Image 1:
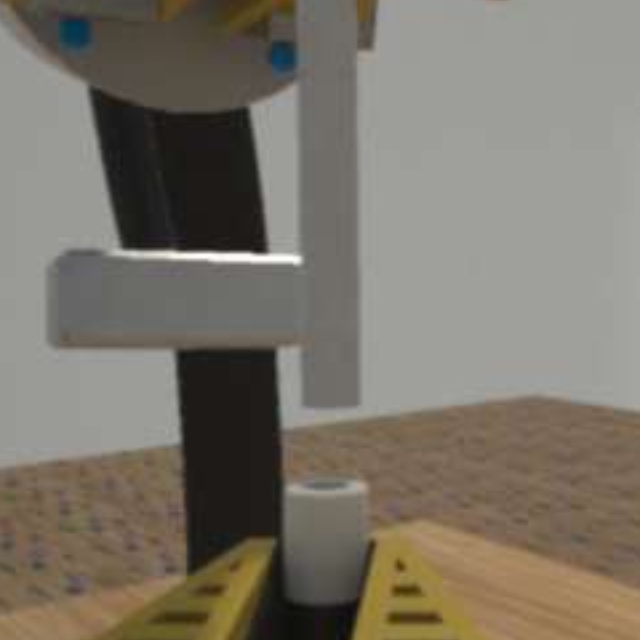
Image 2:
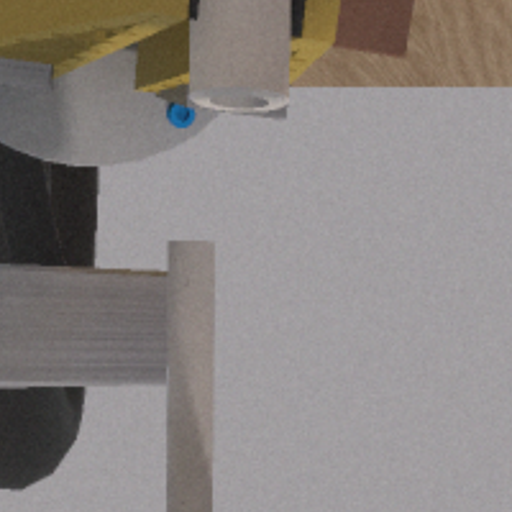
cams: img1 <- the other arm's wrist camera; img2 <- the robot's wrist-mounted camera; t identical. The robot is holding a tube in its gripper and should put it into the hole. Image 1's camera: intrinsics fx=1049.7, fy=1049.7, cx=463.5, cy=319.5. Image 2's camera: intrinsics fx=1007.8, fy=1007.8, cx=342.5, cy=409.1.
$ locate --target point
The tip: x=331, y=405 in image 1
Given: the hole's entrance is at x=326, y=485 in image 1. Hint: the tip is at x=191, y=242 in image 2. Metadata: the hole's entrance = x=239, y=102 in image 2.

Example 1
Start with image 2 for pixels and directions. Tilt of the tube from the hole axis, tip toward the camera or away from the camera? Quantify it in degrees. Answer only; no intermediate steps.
1° away
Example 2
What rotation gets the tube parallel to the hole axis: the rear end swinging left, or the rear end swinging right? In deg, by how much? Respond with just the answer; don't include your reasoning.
0°
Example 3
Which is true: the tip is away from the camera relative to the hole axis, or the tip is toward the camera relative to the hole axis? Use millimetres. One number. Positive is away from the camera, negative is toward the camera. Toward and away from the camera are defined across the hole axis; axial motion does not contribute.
25.8
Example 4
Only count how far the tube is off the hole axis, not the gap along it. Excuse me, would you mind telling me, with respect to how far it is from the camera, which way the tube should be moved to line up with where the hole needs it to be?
Nearer the camera
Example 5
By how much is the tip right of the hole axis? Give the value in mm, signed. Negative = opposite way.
-5.7
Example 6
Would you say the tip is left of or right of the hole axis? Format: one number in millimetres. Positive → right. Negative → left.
-5.7
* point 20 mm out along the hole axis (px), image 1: x=325, y=335
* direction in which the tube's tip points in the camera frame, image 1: [0.01, 1.00, 0.01]
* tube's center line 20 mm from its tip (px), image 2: x=190, y=388
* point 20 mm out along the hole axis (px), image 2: x=237, y=283
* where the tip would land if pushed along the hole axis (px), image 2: x=192, y=141
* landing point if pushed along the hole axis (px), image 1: x=331, y=530
